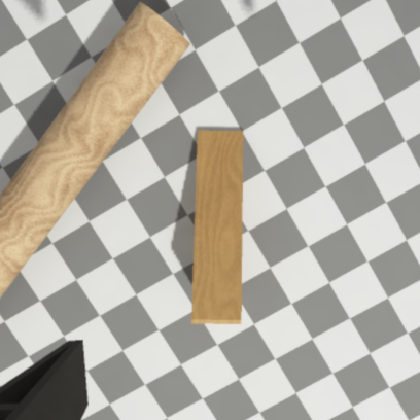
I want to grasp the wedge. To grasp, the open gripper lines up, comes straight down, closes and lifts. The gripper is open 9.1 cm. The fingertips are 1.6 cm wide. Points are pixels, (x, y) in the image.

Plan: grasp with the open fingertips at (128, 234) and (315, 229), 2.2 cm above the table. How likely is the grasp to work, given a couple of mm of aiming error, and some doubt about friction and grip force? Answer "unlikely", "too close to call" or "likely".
too close to call
